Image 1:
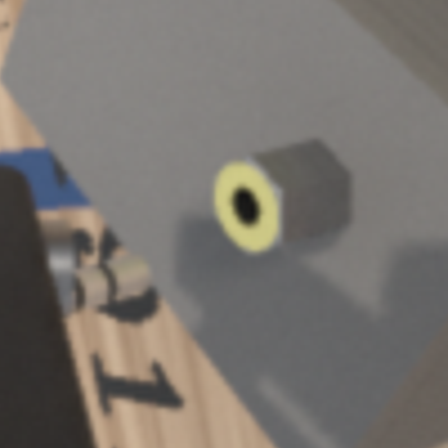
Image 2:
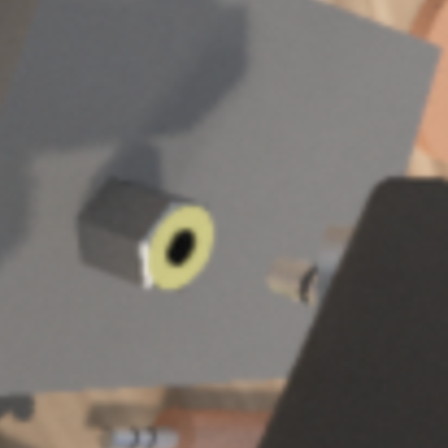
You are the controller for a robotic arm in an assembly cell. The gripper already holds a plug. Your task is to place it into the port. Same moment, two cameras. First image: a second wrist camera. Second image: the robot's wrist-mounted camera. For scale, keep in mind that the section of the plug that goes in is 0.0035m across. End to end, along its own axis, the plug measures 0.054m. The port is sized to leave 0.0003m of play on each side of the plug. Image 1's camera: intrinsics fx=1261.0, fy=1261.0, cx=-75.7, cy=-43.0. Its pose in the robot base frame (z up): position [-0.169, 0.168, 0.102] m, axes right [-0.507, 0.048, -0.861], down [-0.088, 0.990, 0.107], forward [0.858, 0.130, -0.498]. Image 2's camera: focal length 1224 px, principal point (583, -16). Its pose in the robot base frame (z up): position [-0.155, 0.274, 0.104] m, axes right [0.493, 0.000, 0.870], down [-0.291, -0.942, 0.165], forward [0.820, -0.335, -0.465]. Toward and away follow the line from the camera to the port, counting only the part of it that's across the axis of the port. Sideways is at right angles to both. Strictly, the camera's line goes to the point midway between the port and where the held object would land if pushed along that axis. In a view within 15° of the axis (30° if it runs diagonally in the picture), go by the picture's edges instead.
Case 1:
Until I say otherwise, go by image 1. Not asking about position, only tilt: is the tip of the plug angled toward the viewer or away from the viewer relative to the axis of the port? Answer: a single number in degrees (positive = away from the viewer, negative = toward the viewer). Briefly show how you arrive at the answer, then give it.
Tip at (141, 271)
10 mm back along its center line: (52, 297)
If it were straight, that would be at (52, 297)
The difference has a component of 0.0 px away from the viewer
At about 6.2 px/mm, that's 0.0 / 6.2 = 0.0 mm
Its tail end leans asin(0.0 / 10) = 0° that way
Answer: 0
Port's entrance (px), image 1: (246, 206)
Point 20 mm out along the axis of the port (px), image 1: (80, 252)
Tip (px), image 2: (277, 271)
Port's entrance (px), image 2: (181, 247)
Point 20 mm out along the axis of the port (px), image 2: (337, 304)
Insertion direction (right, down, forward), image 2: [-0.87, -0.17, 0.46]
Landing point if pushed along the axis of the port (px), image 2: (166, 231)
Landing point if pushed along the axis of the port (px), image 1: (257, 236)
